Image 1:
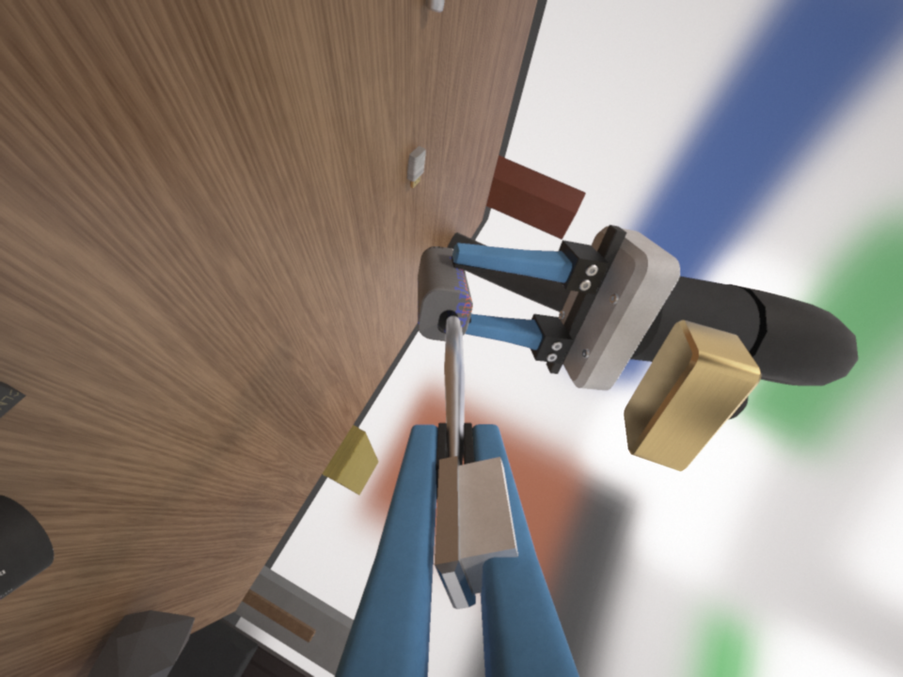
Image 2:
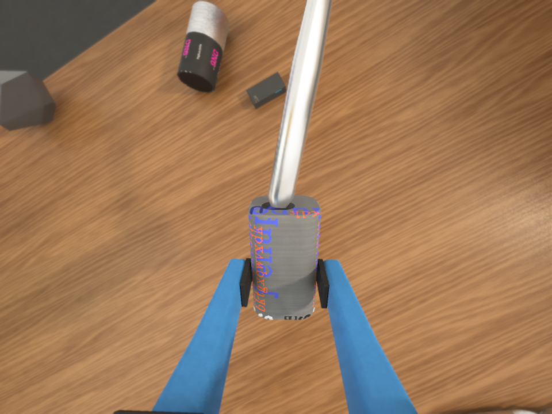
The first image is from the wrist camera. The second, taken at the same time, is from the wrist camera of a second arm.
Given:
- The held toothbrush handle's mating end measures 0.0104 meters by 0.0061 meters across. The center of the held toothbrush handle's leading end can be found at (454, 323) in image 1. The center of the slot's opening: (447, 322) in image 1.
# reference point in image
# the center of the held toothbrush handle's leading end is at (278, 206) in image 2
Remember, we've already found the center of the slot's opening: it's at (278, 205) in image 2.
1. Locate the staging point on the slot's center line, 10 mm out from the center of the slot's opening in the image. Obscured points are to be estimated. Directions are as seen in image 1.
(449, 334)

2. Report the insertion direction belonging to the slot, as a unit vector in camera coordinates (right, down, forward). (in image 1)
[-0.08, -0.58, 0.81]

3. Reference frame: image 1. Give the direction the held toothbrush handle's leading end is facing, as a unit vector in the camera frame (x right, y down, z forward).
[0.01, -0.39, 0.92]

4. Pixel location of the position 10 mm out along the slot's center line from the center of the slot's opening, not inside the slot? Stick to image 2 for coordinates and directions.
(278, 180)

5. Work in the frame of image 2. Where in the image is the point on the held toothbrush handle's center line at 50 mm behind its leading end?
(308, 56)

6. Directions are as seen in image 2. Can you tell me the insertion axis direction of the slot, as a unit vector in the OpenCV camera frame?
[0.01, 0.93, 0.37]

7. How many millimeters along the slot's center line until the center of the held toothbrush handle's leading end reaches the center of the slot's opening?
1 mm

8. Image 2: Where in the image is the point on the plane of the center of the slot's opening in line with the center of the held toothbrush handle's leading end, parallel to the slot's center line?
(278, 208)

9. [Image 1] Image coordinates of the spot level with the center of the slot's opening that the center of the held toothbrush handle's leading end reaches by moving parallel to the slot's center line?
(454, 322)

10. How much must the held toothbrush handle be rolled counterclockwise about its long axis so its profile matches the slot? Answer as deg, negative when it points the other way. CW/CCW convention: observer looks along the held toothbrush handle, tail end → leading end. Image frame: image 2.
-27

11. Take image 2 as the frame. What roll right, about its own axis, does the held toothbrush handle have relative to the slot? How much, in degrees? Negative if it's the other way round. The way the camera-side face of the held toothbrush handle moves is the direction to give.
27

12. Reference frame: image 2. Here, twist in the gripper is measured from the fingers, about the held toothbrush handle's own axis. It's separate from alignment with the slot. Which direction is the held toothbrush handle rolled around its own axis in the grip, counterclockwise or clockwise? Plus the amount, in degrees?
counterclockwise, 15 deg

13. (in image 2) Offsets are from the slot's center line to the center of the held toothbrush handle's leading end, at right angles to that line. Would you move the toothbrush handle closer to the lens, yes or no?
No

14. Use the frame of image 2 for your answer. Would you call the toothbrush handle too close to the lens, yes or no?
Yes

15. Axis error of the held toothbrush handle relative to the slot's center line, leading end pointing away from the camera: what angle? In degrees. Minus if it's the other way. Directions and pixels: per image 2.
-7
